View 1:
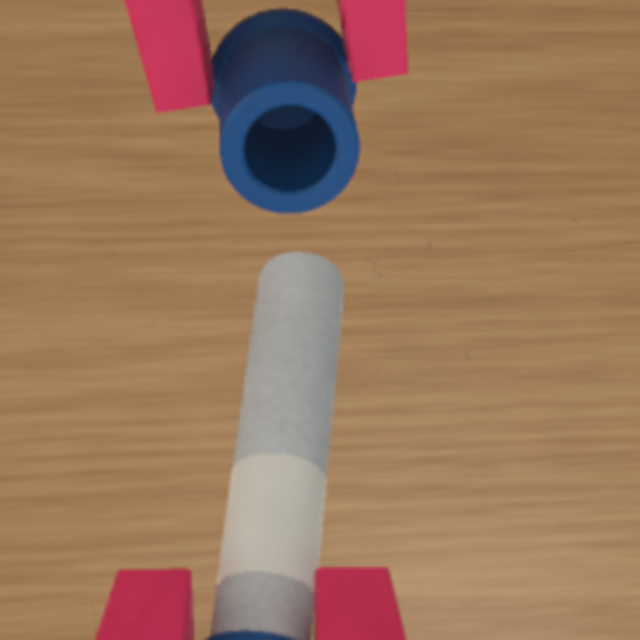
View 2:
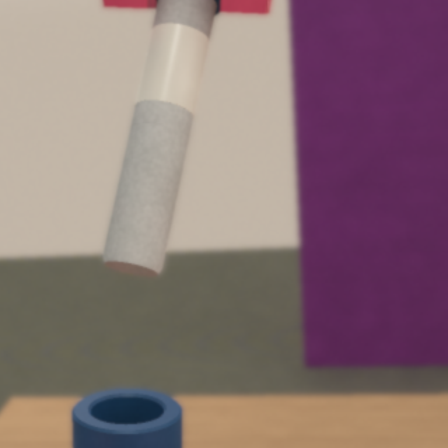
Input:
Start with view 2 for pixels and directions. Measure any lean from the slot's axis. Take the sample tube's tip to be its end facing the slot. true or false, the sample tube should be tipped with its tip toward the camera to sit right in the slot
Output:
false
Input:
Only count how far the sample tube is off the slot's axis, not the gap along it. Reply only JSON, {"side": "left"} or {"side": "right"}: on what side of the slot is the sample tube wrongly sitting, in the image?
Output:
{"side": "right"}
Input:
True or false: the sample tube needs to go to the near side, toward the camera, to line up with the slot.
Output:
True
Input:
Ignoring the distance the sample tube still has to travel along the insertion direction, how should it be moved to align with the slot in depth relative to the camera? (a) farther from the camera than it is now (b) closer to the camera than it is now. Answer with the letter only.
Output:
b
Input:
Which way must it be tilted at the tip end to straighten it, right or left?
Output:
right
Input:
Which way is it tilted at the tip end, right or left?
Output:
left
